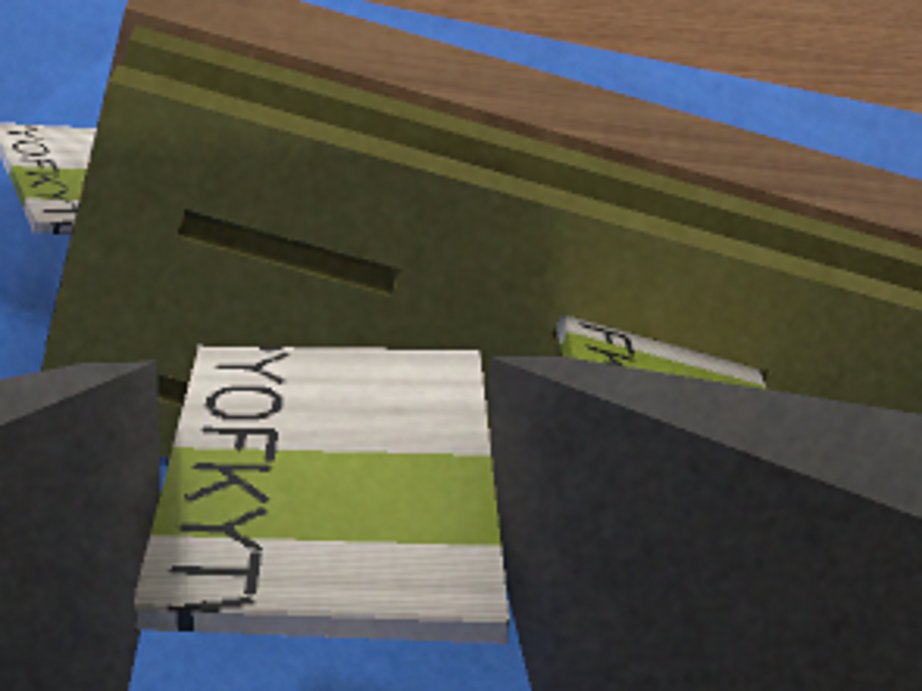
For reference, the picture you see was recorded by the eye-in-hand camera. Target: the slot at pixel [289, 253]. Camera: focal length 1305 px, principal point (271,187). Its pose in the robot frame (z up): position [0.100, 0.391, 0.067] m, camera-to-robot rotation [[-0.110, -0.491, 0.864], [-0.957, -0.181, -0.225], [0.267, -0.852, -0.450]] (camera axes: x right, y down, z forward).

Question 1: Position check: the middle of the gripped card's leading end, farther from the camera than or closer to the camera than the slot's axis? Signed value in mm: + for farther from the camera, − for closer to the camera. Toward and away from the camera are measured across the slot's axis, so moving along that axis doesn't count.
-10.2

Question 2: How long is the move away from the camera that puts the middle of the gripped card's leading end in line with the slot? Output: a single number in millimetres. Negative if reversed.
10.2

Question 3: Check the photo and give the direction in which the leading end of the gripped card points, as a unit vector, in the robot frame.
[0.98, -0.21, -0.03]

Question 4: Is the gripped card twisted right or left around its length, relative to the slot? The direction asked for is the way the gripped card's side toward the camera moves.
left

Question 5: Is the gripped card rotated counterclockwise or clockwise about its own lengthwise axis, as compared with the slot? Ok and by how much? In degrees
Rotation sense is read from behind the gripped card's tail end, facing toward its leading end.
counterclockwise, 18 degrees

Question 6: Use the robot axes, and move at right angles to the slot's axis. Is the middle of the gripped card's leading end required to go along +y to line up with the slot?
yes

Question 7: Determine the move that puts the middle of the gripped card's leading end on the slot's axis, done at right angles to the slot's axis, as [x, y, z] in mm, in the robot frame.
[0.6, 3.2, -11.2]

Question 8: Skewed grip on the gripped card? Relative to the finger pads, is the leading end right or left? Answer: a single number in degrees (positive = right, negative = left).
3

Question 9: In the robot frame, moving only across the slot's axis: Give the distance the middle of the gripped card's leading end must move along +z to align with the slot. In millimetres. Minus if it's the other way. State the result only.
-11.2

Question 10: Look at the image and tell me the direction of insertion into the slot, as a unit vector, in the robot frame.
[0.98, -0.18, 0.00]

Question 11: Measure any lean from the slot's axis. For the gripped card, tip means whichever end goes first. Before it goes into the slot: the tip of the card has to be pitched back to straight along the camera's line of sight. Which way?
Toward the lens

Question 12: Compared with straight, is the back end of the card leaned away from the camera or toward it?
Toward the camera
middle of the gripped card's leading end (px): (338,357)
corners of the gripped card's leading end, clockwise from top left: (199,345), (479,349), (478,370), (200,365)
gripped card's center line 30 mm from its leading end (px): (319,604)
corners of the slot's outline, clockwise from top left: (185,211), (399,270), (390,294), (178,236)
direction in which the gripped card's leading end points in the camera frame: [0.09, -0.42, 0.90]
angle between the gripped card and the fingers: 19 degrees
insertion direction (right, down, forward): [0.07, -0.45, 0.89]
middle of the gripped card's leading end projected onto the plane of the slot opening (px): (345,177)
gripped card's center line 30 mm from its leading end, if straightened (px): (327,616)
